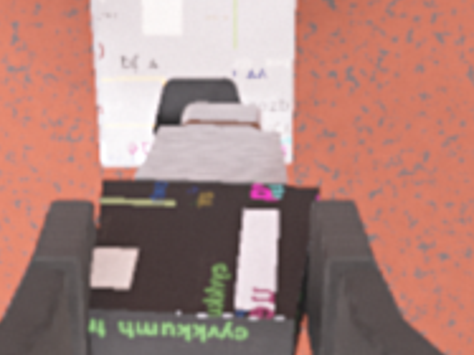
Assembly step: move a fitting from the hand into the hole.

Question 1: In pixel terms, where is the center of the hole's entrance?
[199, 109]
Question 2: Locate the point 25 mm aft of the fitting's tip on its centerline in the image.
[213, 204]
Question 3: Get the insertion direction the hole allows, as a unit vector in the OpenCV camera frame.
[0.00, -0.45, 0.89]
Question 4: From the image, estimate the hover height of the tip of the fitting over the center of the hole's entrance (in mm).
25.2
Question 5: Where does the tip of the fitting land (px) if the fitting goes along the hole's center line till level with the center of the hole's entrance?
[222, 91]
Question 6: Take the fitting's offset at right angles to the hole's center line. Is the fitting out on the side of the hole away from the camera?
No
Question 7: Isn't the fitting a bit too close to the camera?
Yes
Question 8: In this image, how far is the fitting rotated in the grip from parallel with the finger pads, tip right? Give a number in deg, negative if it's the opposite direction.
5
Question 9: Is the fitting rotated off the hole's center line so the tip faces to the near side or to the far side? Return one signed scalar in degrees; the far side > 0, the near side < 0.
-7
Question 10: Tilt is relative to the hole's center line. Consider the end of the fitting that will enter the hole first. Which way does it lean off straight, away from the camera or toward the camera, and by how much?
Toward the camera, 7°
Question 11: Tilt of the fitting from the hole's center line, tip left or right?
Right
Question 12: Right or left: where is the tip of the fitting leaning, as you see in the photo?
right
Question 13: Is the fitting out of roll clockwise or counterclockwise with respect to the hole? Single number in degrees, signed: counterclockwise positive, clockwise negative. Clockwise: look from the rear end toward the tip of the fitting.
-1
